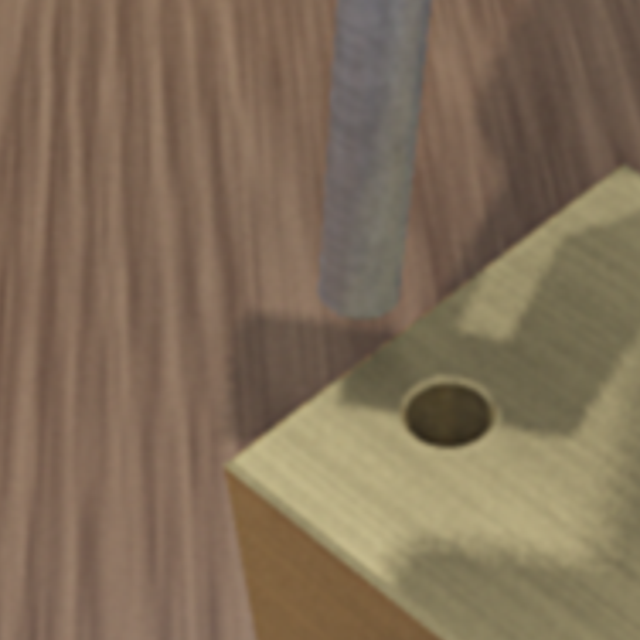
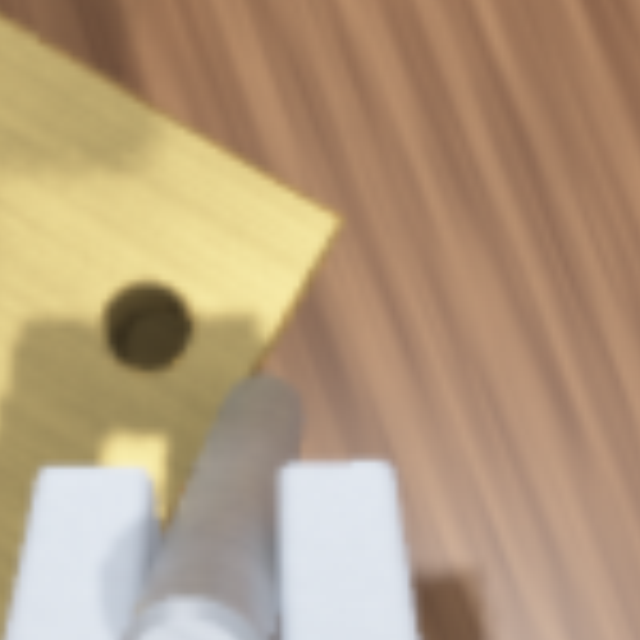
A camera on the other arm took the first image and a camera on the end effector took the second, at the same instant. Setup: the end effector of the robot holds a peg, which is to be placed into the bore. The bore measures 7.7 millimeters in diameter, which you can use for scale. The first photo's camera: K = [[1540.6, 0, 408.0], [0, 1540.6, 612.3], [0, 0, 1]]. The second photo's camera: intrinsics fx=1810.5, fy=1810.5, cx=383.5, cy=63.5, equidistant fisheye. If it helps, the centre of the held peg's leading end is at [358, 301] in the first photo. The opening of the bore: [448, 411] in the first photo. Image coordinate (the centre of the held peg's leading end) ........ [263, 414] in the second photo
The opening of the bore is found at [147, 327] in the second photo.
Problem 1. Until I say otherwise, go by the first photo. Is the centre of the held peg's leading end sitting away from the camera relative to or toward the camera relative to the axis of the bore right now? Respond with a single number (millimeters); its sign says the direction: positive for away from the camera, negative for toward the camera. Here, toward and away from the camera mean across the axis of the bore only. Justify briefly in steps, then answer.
Lower end at [358, 301], bore at [448, 411]
Gap along the axis ≈ 3.7 mm
Pushed straight in, it lands at [360, 331]
Its miss has a component of 83.4 px away from the camera
Scale that way ≈ 8.18 px/mm
Offset = 83.4 / 8.18 = 10.2 mm
Final answer: 10.2
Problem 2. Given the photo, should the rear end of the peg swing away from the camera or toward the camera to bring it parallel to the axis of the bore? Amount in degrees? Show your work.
Lower end at [358, 301]
20 mm back along its center line: [376, 94]
If it were straight, that would be at [346, 117]
The difference has a component of 27.0 px away from the camera
At about 8.01 px/mm, that's 27.0 / 8.01 = 3.4 mm
Its rear end leans asin(3.4 / 20) = 10° that way, so its lower end points toward the camera
Final answer: toward, 10°
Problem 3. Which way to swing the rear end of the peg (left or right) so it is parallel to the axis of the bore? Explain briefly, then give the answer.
Lower end at [358, 301]
20 mm back along its center line: [376, 94]
If it were straight, that would be at [346, 117]
The difference has a component of 29.8 px right
At about 12.5 px/mm, that's 29.8 / 12.5 = 2.4 mm
Its rear end leans asin(2.4 / 20) = 7° that way, so its lower end points left
Final answer: left
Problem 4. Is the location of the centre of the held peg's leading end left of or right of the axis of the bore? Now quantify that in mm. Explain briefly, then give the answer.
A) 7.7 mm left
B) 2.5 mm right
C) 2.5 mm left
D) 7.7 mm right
Lower end at [358, 301], bore at [448, 411]
Gap along the axis ≈ 3.7 mm
Pushed straight in, it lands at [360, 331]
Its miss has a component of 85.4 px left
Scale that way ≈ 11.09 px/mm
Offset = 85.4 / 11.09 = 7.7 mm
Final answer: A
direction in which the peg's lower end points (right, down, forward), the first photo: [-0.09, 0.69, 0.71]
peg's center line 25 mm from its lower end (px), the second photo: [246, 474]
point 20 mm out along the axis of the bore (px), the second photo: [136, 309]
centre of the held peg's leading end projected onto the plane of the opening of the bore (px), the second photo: [262, 415]
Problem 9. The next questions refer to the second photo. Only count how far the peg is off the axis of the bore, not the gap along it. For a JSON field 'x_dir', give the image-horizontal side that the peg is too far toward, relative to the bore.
right
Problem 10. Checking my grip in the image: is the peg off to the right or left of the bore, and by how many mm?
Right, 10.2 mm
